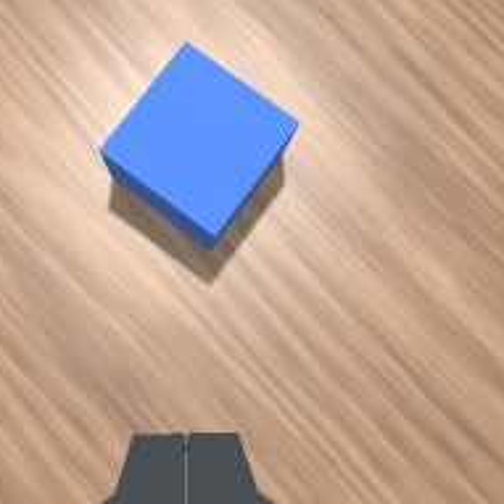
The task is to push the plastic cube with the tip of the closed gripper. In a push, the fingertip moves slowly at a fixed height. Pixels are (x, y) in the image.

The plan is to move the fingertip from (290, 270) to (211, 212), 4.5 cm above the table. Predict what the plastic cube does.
It slides, and turns clockwise by about 20° (seen from above).
